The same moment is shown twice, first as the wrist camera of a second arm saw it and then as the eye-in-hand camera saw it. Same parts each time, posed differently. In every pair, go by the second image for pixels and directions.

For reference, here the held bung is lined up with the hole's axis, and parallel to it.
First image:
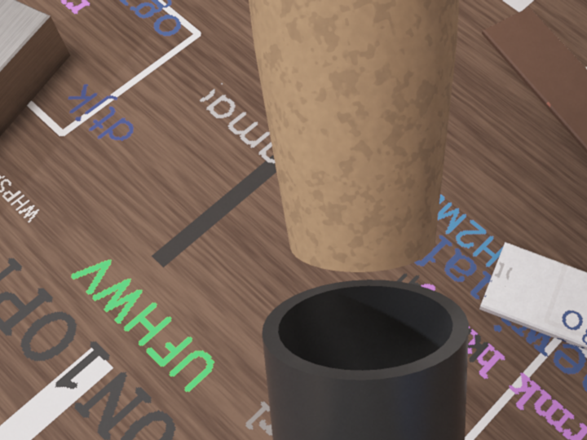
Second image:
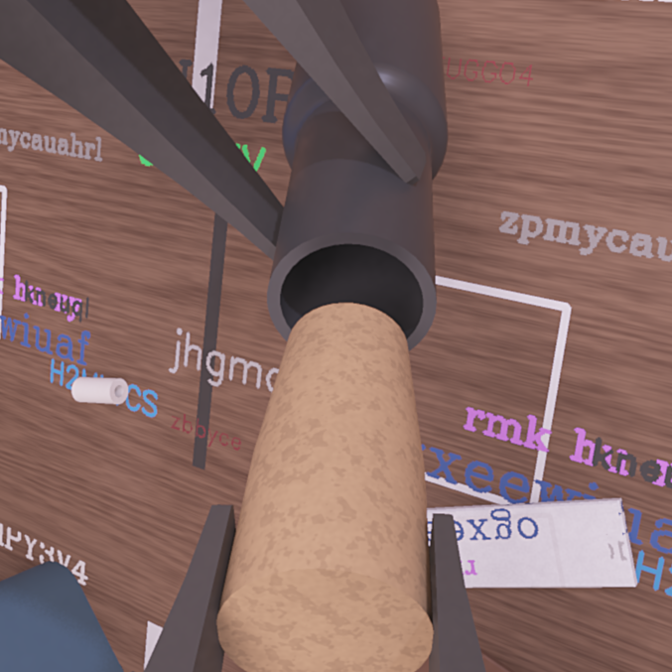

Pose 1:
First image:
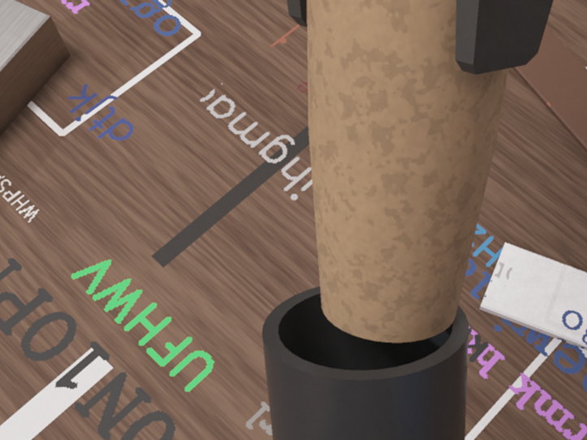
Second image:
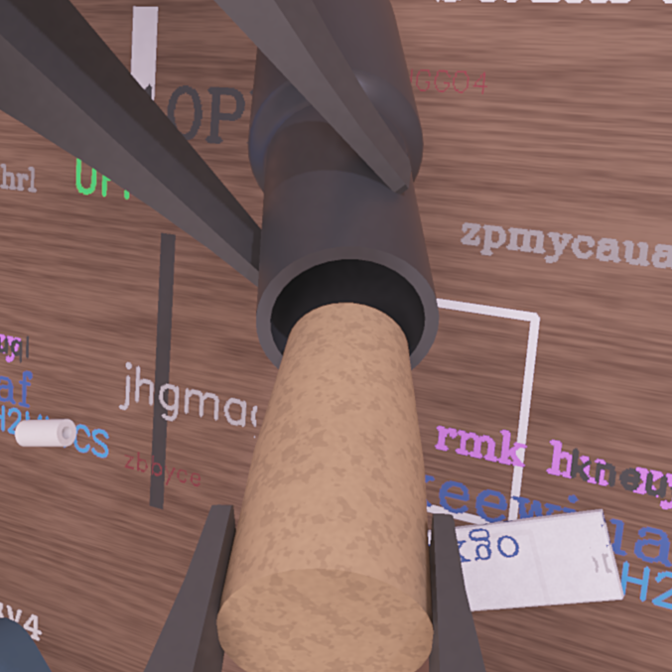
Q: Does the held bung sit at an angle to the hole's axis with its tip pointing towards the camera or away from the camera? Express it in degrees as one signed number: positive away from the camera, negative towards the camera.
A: -1

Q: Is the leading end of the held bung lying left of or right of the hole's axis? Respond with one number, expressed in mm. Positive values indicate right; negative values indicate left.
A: -0.3

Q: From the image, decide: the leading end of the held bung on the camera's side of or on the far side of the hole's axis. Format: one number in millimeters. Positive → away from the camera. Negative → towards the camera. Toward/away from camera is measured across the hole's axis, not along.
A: 3.9

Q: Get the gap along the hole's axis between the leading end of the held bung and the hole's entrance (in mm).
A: 0.9 mm

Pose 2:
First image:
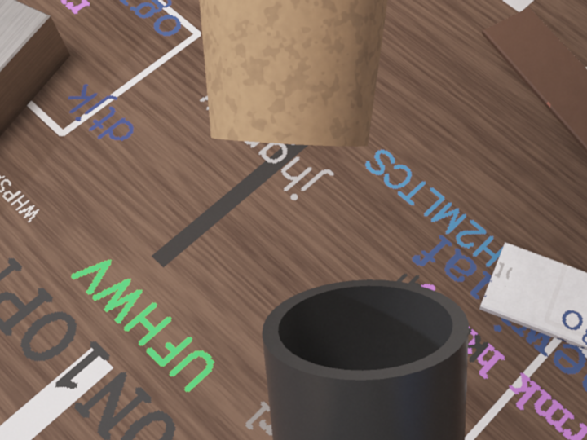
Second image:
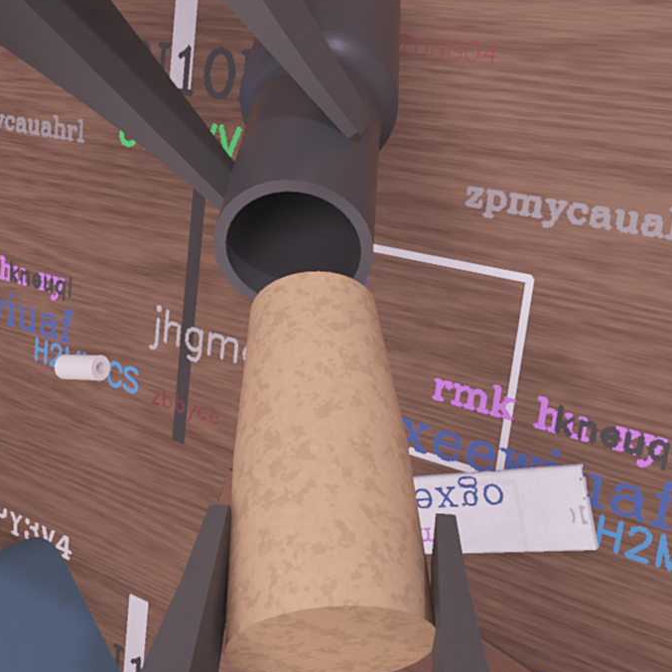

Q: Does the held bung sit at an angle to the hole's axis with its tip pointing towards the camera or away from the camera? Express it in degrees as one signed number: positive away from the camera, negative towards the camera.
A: -12

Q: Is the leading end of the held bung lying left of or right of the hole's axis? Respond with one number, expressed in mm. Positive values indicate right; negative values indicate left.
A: 4.1

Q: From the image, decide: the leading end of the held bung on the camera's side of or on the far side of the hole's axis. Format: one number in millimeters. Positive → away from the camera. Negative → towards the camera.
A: -6.0

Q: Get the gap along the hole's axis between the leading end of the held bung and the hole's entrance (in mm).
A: 22.3 mm
